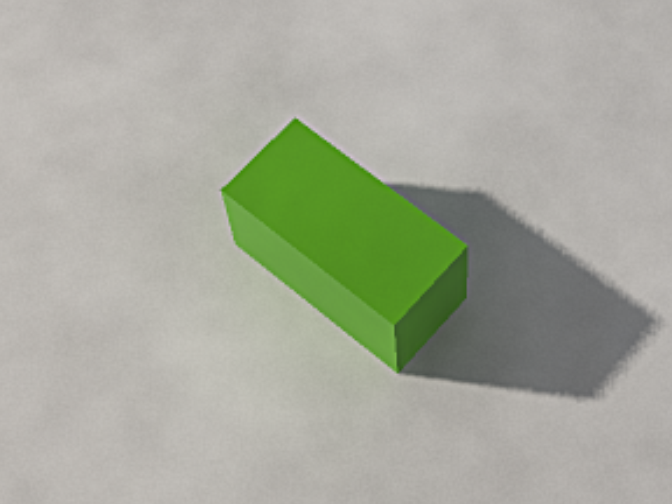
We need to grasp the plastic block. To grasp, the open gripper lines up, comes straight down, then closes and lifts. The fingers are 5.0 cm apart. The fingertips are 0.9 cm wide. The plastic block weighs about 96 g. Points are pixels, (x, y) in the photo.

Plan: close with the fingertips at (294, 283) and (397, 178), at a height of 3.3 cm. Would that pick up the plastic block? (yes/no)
yes
